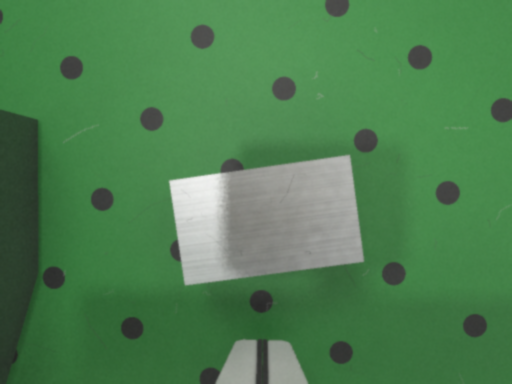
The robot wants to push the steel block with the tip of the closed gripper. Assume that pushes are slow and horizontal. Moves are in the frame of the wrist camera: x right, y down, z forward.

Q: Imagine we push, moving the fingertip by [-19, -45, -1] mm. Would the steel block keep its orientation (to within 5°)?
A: No.

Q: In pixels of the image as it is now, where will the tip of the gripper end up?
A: [202, 201]

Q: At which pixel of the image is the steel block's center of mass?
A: [266, 216]

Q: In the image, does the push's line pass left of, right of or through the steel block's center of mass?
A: Left of it
